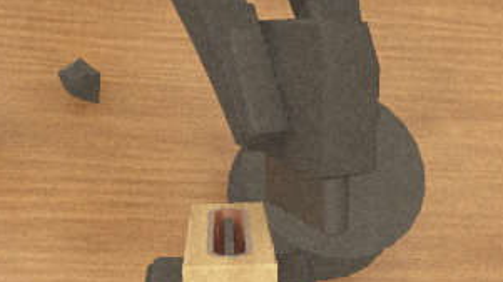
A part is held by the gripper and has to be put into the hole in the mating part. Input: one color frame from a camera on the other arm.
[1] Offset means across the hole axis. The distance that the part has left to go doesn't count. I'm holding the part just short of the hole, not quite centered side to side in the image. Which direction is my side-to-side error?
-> Rightward.
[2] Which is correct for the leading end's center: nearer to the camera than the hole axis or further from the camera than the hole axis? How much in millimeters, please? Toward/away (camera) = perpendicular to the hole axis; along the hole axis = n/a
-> further, 3.3 mm
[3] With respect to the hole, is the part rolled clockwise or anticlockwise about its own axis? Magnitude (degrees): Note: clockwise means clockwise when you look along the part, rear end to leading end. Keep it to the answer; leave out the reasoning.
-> anticlockwise, 21°
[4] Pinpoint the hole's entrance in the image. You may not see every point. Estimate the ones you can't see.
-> (228, 230)
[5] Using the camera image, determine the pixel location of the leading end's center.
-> (303, 214)
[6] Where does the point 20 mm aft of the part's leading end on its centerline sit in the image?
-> (304, 92)
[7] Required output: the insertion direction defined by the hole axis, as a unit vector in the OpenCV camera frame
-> [0.03, 0.95, 0.32]
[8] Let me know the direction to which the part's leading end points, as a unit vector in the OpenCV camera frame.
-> [0.03, 0.95, 0.32]
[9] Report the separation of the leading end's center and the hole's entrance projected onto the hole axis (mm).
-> 1.6 mm
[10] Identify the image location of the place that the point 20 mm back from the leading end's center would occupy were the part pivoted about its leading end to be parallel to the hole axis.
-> (304, 92)
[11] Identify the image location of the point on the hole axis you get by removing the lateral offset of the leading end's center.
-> (228, 221)
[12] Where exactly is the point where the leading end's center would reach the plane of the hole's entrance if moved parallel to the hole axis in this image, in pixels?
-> (303, 222)
